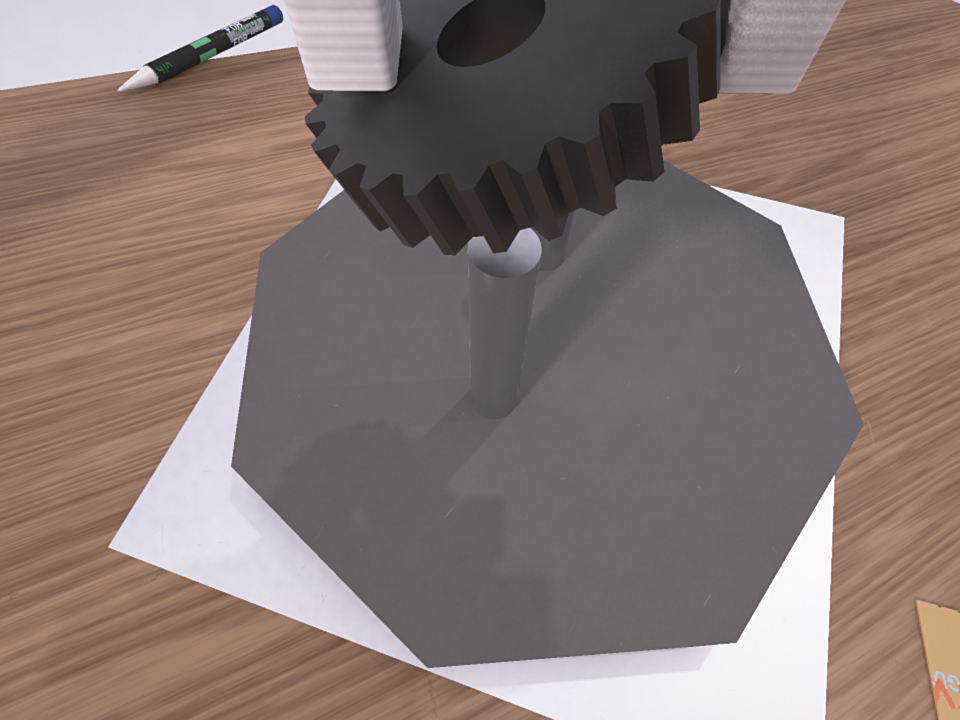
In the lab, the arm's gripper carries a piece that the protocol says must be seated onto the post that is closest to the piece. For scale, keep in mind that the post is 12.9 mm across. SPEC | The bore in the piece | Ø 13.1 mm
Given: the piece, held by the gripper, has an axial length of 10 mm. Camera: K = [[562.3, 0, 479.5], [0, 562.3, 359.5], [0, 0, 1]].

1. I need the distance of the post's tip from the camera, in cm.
10.0 cm
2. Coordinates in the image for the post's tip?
(504,247)
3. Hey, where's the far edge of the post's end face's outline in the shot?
(506,219)
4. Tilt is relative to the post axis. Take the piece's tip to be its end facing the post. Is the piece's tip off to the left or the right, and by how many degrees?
The right, 21°
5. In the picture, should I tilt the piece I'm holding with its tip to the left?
Yes
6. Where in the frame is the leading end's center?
(515,97)
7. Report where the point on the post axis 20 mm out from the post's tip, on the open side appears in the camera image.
(510,158)
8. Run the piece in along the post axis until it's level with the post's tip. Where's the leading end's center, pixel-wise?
(504,247)
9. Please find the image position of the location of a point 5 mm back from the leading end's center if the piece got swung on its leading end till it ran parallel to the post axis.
(518,60)
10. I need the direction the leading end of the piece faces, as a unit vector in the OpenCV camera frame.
[0.35, 0.45, 0.82]
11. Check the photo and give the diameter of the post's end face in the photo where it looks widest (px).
74 px
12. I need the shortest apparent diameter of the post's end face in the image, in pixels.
58 px
